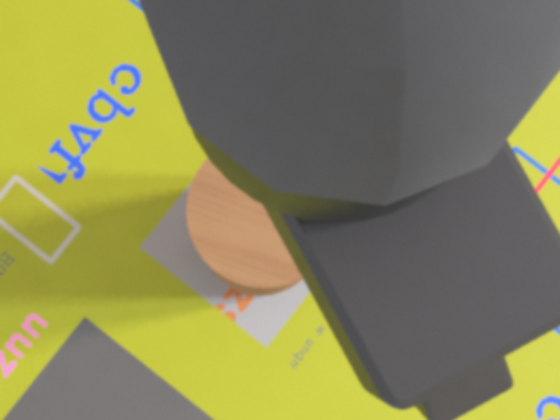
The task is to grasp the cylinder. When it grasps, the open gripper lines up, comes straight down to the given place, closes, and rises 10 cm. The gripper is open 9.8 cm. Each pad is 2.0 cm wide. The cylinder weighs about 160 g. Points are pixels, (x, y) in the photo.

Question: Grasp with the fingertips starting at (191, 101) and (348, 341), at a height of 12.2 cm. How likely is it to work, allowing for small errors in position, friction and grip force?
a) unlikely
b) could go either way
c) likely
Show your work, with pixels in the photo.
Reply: Way in: clear.
Between the pads: nothing. They close 0.4 cm short of it.
Answer: a
